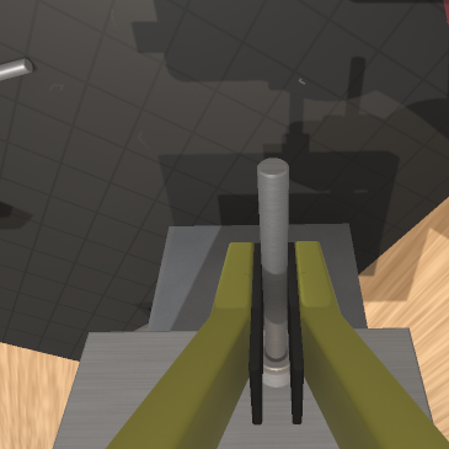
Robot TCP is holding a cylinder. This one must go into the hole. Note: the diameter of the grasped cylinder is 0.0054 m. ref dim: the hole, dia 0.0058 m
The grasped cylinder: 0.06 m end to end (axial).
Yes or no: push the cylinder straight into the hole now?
Yes. It's lined up and straight, so guide it straight in.
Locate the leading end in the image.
[276, 349]
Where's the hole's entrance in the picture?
[276, 350]
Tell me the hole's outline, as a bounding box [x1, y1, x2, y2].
[265, 340, 286, 360]
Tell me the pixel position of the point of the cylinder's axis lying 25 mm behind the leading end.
[275, 292]
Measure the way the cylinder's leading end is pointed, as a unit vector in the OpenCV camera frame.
[0.02, 0.70, 0.71]
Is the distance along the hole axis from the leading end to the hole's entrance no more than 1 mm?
yes
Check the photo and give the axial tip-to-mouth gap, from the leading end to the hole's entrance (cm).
0.0
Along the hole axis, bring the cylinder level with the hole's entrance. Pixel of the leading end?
[276, 350]
